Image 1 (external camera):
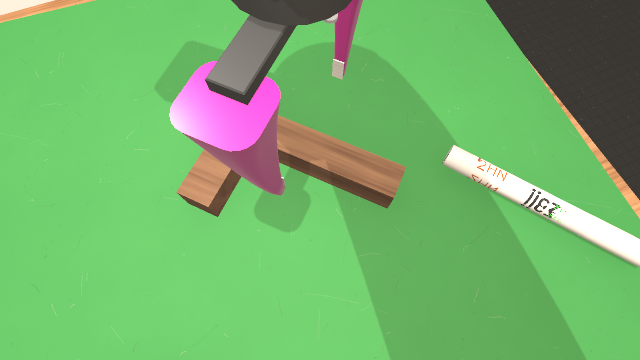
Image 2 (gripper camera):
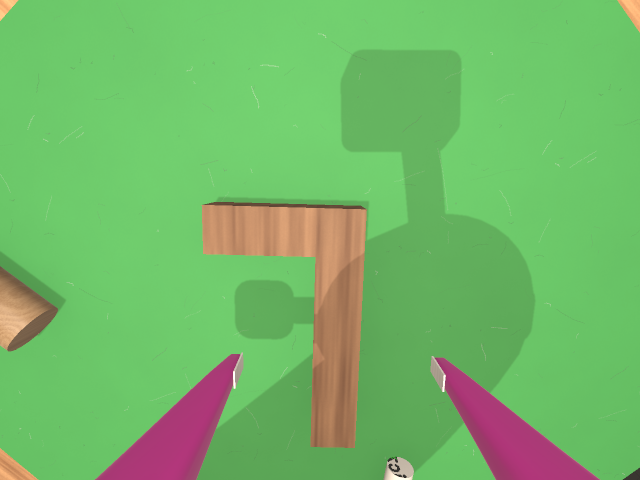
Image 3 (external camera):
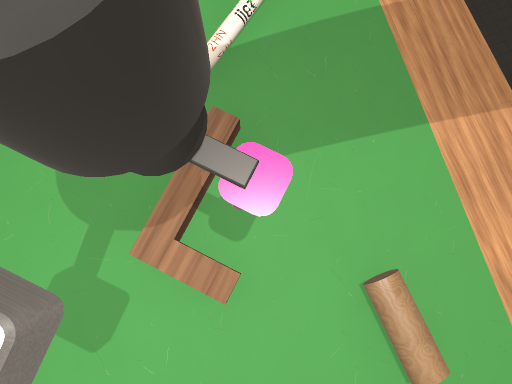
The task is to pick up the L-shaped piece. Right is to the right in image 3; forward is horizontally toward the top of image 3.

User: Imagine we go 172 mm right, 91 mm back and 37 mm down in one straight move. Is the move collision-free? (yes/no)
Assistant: no
